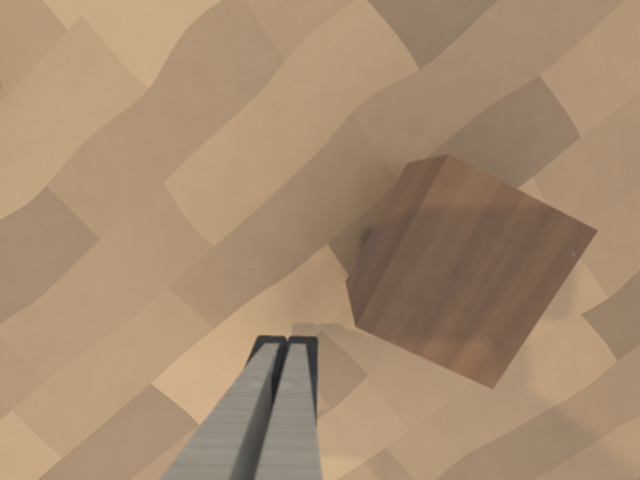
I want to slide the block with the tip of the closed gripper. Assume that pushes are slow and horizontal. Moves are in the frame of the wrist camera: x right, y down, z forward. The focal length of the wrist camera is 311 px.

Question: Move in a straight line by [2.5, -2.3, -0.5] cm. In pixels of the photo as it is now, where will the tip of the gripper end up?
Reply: [371, 289]

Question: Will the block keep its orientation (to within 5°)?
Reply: No.
